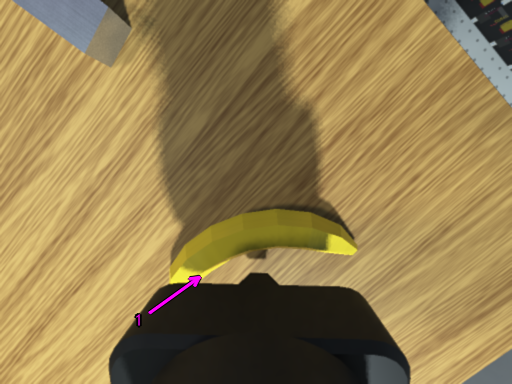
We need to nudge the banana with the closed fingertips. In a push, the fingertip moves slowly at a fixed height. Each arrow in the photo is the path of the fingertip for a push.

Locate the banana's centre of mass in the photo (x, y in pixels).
[251, 243]
